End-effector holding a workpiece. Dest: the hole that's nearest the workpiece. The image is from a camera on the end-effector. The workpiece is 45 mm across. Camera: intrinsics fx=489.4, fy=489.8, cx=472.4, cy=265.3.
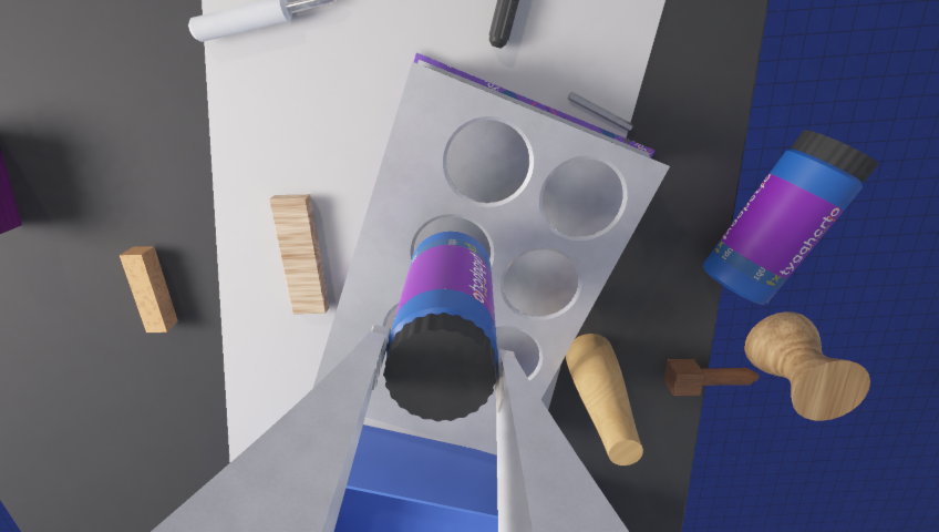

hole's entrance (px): (452, 254)
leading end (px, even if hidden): (451, 267)
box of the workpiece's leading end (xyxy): [414, 233, 487, 299]
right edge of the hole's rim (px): (490, 257)
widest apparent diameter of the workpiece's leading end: 73 px
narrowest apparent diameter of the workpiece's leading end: 65 px
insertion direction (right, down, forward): [0.00, -0.42, 0.91]
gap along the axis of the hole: 20.5 mm
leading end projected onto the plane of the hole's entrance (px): (452, 253)
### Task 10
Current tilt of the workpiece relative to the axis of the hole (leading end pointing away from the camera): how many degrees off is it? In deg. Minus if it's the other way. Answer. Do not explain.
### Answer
0.0
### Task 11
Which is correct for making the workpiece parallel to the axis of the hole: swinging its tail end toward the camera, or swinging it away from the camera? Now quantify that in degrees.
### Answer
0.0 deg
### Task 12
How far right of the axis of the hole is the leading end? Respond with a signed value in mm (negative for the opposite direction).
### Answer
0.1
